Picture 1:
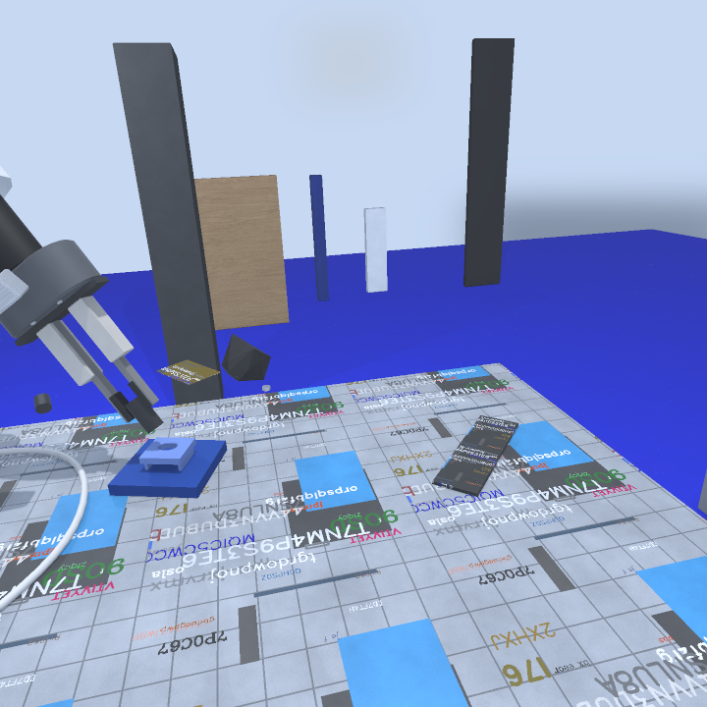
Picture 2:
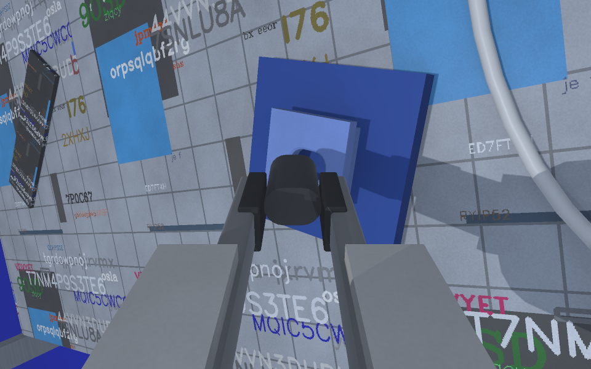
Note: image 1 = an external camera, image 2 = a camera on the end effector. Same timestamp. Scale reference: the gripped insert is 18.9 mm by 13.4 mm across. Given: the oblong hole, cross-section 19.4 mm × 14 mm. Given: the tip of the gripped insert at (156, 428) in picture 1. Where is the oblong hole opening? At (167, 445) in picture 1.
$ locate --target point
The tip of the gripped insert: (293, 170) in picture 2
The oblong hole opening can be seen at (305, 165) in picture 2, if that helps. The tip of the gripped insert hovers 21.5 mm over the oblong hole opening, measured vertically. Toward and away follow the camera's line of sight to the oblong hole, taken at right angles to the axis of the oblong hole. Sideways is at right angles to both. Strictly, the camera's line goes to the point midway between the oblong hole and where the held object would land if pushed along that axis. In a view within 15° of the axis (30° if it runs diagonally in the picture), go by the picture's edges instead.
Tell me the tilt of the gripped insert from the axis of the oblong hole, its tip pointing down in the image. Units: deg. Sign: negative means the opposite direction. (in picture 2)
-19

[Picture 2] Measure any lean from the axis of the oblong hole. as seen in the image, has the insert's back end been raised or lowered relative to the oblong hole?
it's been lowered.

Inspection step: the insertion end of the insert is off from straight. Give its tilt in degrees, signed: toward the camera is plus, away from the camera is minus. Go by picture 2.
-30°

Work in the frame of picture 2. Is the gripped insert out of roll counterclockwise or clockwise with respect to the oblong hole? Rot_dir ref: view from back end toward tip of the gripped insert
Counterclockwise

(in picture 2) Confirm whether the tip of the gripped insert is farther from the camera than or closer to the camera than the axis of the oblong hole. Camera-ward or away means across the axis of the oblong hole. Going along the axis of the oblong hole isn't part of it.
Closer
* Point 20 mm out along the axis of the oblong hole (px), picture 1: (164, 428)
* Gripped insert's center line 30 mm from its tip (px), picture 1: (136, 404)
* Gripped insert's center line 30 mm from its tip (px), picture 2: (292, 199)
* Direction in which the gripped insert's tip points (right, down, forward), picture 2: [0.00, -0.36, 0.93]
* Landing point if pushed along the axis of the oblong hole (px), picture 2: (319, 164)
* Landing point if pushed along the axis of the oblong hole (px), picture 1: (159, 446)
